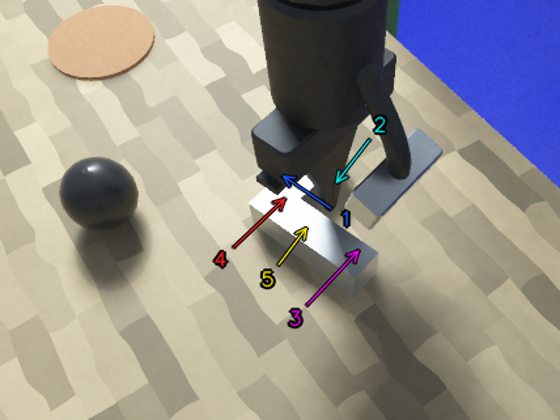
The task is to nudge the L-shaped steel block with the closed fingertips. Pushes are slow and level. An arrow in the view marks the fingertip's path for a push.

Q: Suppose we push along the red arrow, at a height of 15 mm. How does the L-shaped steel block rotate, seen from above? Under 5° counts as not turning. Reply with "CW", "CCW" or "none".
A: CW
